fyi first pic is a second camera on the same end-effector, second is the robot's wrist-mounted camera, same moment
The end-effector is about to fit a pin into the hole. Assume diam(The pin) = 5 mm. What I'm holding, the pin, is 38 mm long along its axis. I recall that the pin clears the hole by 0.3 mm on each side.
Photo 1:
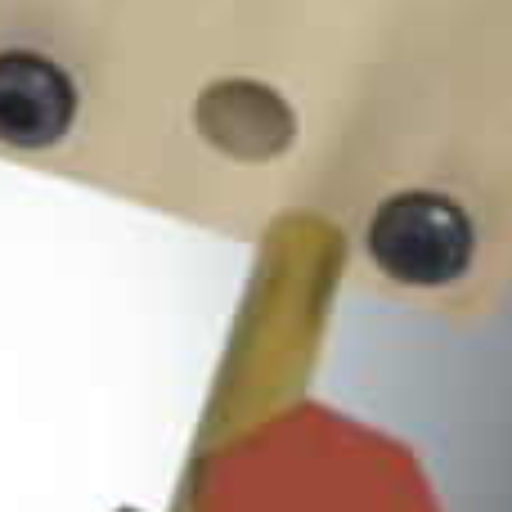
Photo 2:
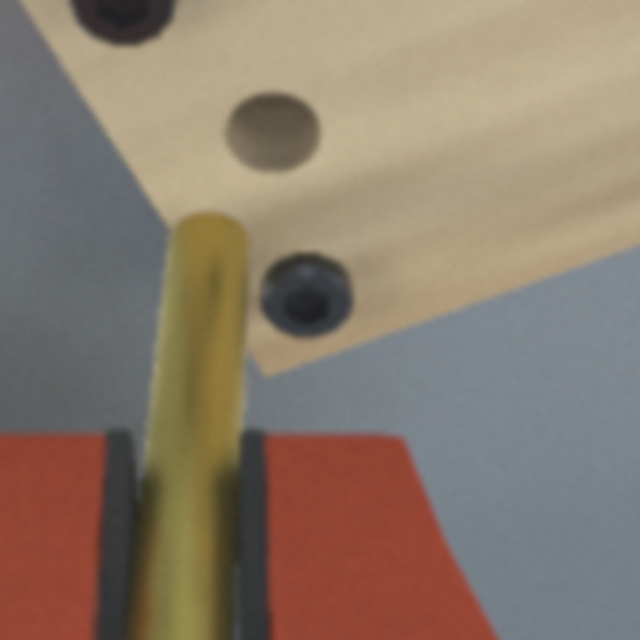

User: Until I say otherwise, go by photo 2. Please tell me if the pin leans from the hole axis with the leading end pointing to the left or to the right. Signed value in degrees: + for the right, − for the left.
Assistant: 0
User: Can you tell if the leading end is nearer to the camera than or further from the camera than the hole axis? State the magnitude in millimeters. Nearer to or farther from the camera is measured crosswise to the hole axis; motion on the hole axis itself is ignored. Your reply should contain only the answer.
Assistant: further, 8.1 mm
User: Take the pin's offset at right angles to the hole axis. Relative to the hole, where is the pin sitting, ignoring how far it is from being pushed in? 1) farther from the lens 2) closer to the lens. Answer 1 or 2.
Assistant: 1
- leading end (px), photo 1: (305, 244)
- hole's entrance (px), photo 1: (245, 120)
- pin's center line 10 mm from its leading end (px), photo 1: (265, 370)
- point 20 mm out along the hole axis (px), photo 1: (138, 390)
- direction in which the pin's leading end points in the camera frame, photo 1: [0.23, -0.74, 0.63]
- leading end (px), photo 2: (209, 244)
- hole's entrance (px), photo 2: (273, 133)
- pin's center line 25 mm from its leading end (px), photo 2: (186, 553)
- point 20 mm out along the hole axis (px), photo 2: (268, 359)
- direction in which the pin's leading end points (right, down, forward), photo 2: [0.04, -0.68, 0.73]
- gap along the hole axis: 0.2 mm
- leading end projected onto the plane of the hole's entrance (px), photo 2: (209, 243)
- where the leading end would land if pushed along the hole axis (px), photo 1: (305, 242)
